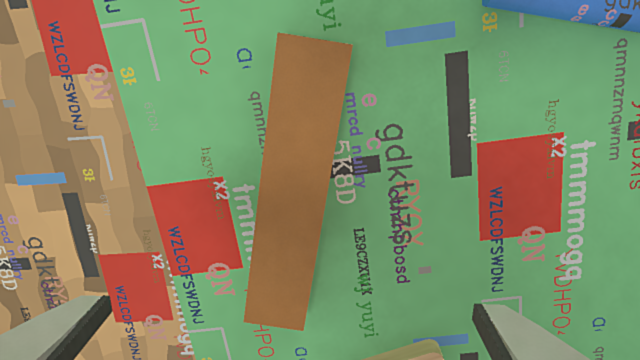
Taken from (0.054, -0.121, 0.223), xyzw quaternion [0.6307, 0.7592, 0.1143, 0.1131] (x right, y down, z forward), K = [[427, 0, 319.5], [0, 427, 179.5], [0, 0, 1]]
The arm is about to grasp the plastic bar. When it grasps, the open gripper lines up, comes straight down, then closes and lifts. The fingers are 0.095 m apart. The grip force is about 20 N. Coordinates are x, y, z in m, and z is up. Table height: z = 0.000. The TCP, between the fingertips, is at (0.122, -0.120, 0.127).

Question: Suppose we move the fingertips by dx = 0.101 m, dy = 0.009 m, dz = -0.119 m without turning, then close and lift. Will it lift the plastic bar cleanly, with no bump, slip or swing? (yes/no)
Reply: no

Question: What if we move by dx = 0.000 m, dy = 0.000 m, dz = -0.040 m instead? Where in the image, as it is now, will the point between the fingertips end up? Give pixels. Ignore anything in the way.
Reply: (300, 239)

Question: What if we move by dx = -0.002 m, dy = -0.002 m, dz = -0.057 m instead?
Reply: (301, 213)

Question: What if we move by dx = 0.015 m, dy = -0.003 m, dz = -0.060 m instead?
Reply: (292, 247)
